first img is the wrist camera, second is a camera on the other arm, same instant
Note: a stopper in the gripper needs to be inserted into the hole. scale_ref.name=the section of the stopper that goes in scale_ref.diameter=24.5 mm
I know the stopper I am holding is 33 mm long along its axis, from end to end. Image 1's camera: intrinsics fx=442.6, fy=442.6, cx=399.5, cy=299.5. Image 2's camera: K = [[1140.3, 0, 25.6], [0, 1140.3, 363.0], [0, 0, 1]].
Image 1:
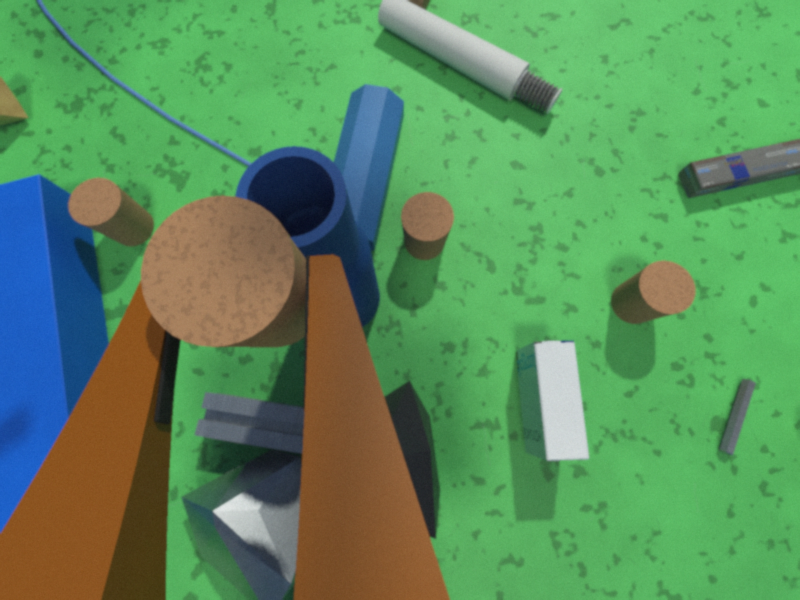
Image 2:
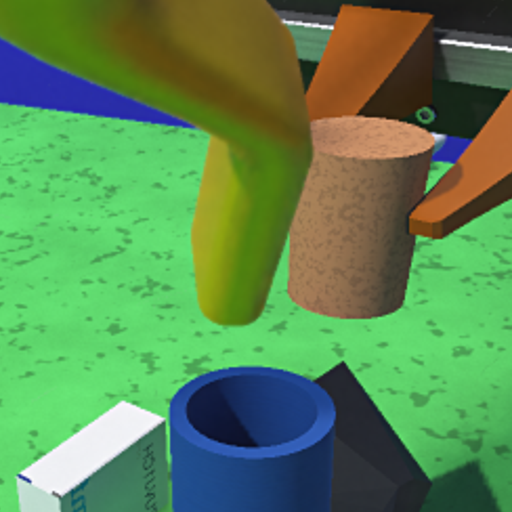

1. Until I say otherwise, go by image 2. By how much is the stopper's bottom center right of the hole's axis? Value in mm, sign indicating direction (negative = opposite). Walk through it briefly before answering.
Bottom at x=345, y=294, hole at x=251, y=409
Gap along the axis ≈ 10.5 mm
Pushed straight in, it lands at x=342, y=338
Its miss has a component of 89.3 px right
Scale that way ≈ 5.13 px/mm
Offset = 89.3 / 5.13 = 17.4 mm
Answer: 17.4
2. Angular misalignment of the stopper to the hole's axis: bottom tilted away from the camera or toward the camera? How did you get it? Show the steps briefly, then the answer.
Bottom at x=345, y=294
30 mm back along its center line: x=361, y=152
If it were straight, that would be at x=353, y=155
The difference has a component of 3.8 px away from the camera
At about 1.99 px/mm, that's 3.8 / 1.99 = 1.9 mm
Its tail end leans asin(1.9 / 30) = 4° that way, so its bottom points toward the camera
Answer: toward
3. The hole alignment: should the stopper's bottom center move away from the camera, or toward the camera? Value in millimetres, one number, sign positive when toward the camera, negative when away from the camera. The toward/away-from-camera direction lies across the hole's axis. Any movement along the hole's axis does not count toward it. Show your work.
Image 2: bottom at x=345, y=294, hole at x=251, y=409
Image 1: bottom at x=275, y=299, hole at x=290, y=195
Let g be the gap along the axis, d the offset away from image 2's camera, and s the offset to the right in image 2
s ≈ 17.4 mm
In image 2 it looks 23.8 mm out along the axis: 0.83 g + 0.56 d - 0.03 s = 23.8
In image 1 it looks -19.9 mm out along the axis: 0.5 g - 0.86 d - 0.07 s = -19.9
Solving: g = 10.5 mm, d = 27.8 mm
Answer: 27.8
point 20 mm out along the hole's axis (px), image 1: x=269, y=156
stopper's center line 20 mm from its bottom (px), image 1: x=245, y=283
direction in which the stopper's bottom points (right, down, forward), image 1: [0.02, 0.15, 0.99]
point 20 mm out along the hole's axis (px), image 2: x=251, y=319
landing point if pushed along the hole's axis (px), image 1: x=286, y=309
